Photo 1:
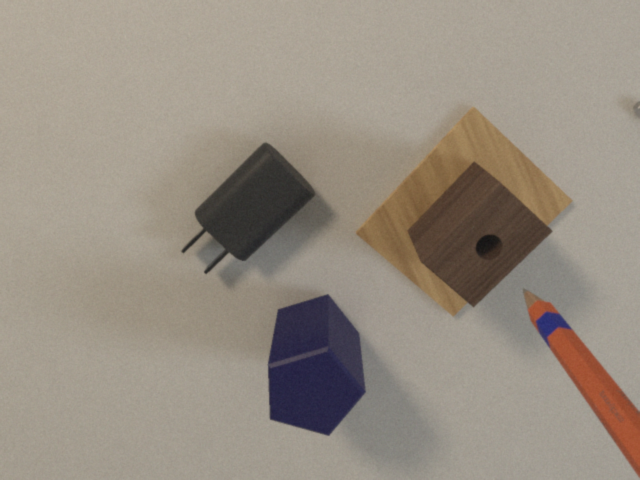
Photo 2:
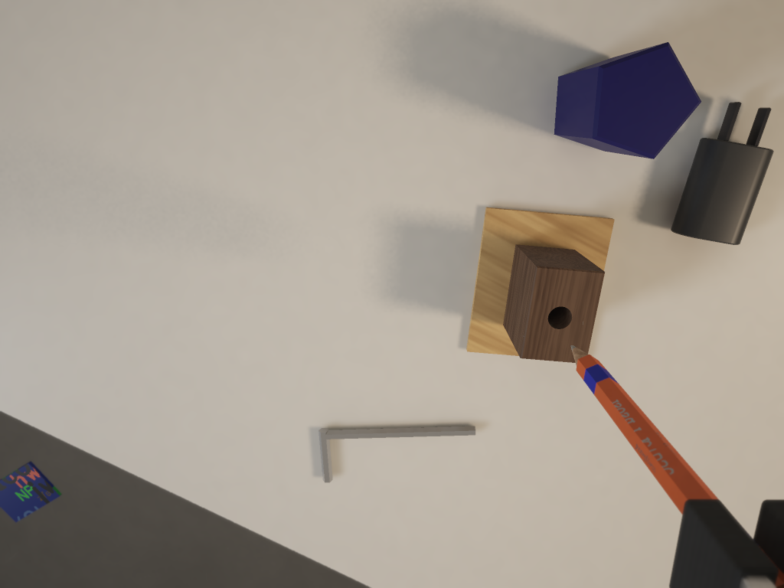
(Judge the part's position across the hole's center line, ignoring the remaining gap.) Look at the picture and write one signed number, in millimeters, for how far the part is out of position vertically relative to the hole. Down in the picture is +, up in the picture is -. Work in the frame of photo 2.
-1 mm

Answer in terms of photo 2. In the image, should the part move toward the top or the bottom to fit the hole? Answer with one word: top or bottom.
bottom

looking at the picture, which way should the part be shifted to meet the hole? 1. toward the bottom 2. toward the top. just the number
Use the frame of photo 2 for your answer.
1

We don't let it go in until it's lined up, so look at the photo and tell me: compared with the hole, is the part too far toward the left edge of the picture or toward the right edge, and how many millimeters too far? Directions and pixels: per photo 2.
Toward the left edge, 5 mm
